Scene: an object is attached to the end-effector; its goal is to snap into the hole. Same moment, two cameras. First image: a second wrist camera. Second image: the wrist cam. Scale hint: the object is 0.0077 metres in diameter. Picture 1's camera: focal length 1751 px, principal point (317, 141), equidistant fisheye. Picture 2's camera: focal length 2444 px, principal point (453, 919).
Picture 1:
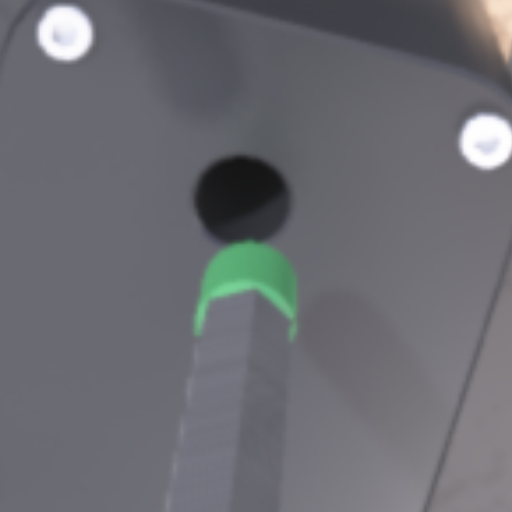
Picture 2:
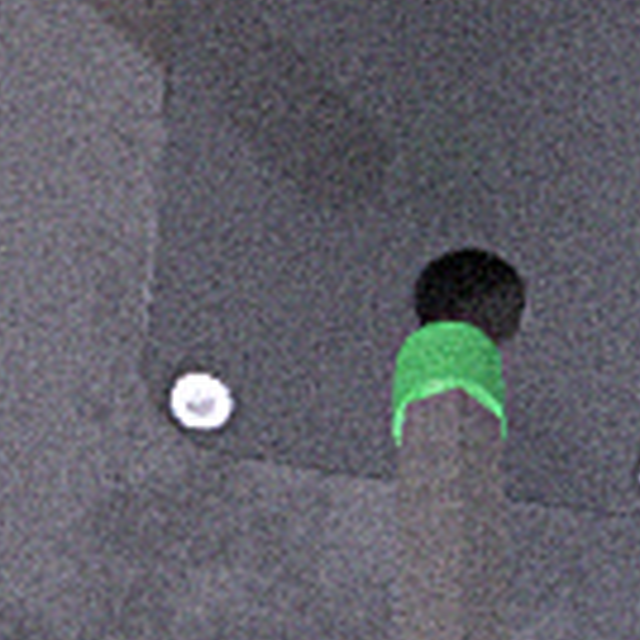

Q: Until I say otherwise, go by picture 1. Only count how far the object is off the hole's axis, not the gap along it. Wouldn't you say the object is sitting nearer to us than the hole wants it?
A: No
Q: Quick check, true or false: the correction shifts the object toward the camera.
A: True
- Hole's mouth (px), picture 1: (241, 202)
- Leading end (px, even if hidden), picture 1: (250, 281)
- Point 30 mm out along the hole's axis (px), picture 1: (221, 335)
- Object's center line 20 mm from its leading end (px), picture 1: (237, 384)
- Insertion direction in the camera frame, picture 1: [0.01, -0.29, 0.96]
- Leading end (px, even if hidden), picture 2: (448, 364)
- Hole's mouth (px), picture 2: (469, 303)
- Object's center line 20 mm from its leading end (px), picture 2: (449, 506)
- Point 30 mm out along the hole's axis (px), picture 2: (471, 504)
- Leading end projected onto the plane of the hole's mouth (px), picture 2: (448, 279)
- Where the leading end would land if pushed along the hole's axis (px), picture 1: (257, 225)
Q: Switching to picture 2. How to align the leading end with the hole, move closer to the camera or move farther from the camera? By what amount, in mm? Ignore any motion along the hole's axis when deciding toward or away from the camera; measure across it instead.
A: 2.1 mm farther
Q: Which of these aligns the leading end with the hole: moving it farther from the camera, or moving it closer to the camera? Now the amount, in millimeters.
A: 2.1 mm farther
